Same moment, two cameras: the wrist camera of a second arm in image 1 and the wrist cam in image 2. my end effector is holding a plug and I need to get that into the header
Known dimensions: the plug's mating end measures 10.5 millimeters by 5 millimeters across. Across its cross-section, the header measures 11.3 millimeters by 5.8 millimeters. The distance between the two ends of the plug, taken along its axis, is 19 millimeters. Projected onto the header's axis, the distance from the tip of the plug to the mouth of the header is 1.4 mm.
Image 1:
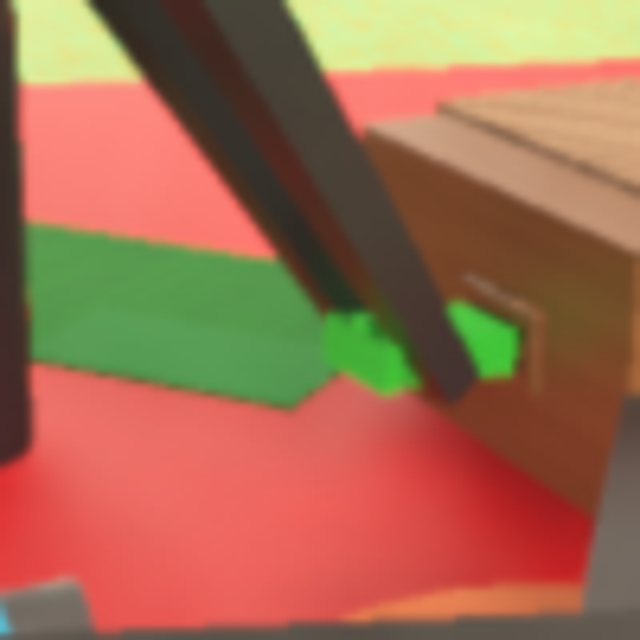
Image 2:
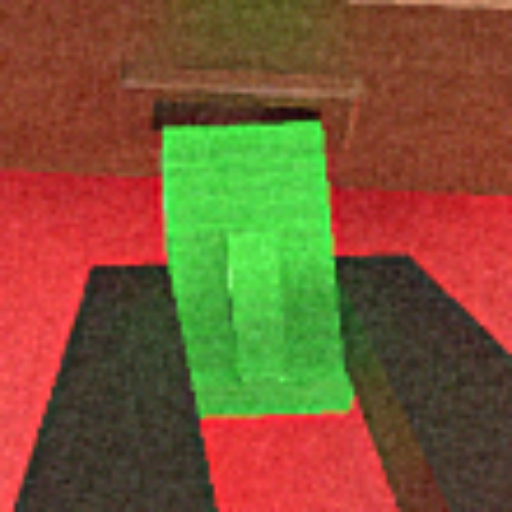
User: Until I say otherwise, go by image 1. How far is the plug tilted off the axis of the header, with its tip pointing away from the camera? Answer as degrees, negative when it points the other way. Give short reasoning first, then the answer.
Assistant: Tip at (487, 337)
10 mm back along its center line: (418, 346)
If it were straight, that would be at (412, 352)
The difference has a component of 5.7 px closer to the camera
At about 4.17 px/mm, that's 5.7 / 4.17 = 1.4 mm
Its back end leans asin(1.4 / 10) = 8° that way, so its tip points farther from the camera
Answer: 8
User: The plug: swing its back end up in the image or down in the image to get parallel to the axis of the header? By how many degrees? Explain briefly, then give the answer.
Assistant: Tip at (487, 337)
10 mm back along its center line: (418, 346)
If it were straight, that would be at (412, 352)
The difference has a component of 4.9 px up in the image
At about 8.88 px/mm, that's 4.9 / 8.88 = 0.6 mm
Its back end leans asin(0.6 / 10) = 3° that way, so its tip points down in the image
Answer: Down, 3°
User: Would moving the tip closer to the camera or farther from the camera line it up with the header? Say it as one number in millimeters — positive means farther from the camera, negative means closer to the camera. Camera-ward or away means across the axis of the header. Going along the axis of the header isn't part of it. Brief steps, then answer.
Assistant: Image 1: tip at (487, 337), header at (496, 335)
Image 2: tip at (239, 139), header at (235, 120)
Let g be the gap along the axis, d the offset away from image 1's camera, and s the offset downward in image 1
s ≈ 0.0 mm
In image 1 it looks 1.0 mm out along the axis: 0.86 g + 0.51 d = 1.0
In image 2 it looks 0.4 mm across the axis (right is positive): -0.92 d + 0.38 s = 0.4
Solving: g = 1.4 mm, d = -0.4 mm
Answer: 0.4
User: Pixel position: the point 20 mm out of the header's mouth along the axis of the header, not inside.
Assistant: (343, 365)
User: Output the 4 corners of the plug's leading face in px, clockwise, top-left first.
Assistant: (462, 304), (518, 330), (513, 372), (458, 344)
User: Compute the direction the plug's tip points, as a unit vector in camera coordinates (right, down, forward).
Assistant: [0.77, -0.12, 0.63]
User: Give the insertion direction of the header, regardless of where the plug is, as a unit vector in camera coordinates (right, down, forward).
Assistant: [0.84, -0.19, 0.51]
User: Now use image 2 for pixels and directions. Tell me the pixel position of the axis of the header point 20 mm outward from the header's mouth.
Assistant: (222, 408)
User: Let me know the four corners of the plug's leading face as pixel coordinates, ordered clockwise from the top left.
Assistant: (162, 125), (321, 118), (315, 153), (160, 159)
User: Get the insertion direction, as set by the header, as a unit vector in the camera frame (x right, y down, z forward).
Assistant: [0.07, -0.95, 0.30]
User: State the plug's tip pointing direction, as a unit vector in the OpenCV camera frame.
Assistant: [-0.03, -0.91, 0.41]
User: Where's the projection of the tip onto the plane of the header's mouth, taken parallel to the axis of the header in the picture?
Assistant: (240, 120)
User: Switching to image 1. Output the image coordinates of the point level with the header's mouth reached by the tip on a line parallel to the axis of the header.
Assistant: (498, 335)
